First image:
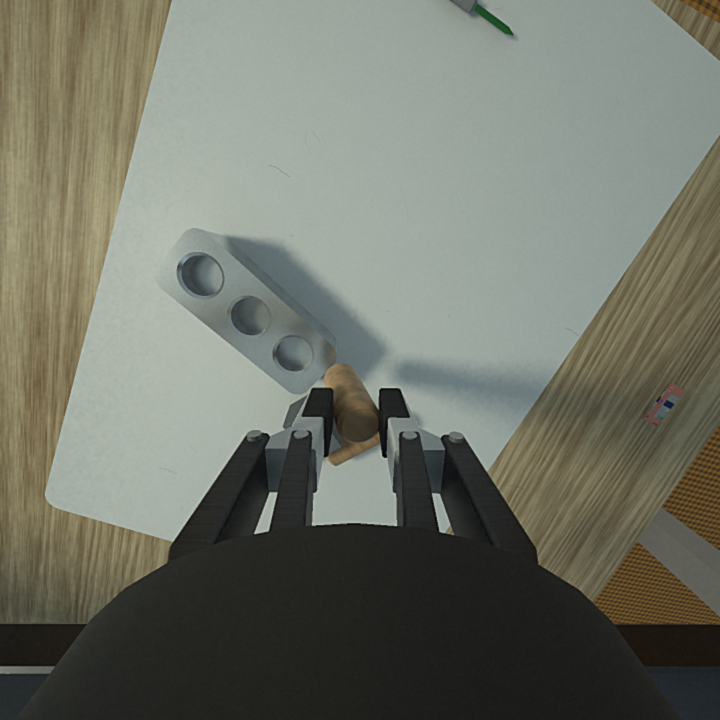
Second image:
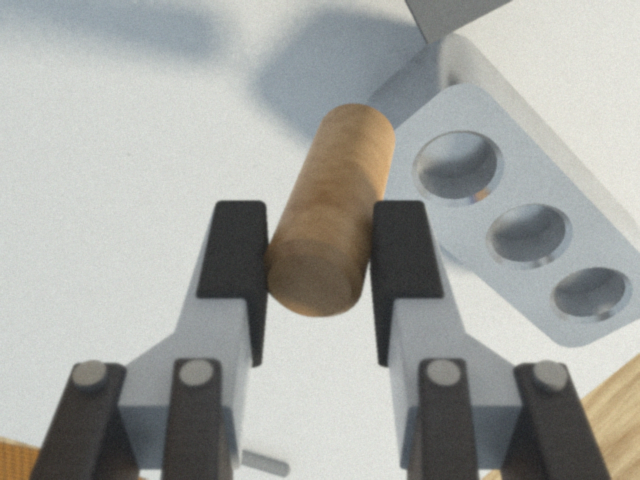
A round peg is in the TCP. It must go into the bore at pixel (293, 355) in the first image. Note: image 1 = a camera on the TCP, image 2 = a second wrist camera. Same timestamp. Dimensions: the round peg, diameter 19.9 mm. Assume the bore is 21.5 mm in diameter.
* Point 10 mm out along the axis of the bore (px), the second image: (461, 191)
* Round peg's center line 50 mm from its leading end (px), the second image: (317, 260)
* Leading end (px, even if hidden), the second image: (357, 135)
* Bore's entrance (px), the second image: (457, 170)

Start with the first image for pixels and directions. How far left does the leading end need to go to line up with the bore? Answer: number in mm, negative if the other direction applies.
29.8

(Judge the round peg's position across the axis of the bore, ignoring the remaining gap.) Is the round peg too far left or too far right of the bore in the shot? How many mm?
Right, 29.8 mm

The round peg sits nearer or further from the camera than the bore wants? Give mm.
Further, 6.5 mm.
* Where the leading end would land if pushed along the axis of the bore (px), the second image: (357, 125)
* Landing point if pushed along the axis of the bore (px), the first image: (340, 375)
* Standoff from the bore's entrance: 5.0 mm
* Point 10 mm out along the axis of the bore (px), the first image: (291, 360)
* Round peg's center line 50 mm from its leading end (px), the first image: (356, 417)
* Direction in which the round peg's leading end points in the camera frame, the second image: [0.20, -0.62, 0.76]
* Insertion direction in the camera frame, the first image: [-0.07, -0.29, 0.95]

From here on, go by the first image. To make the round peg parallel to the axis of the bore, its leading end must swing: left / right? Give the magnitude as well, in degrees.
Right, 8°
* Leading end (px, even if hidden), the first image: (340, 378)
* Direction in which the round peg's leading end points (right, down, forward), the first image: [-0.21, -0.29, 0.93]
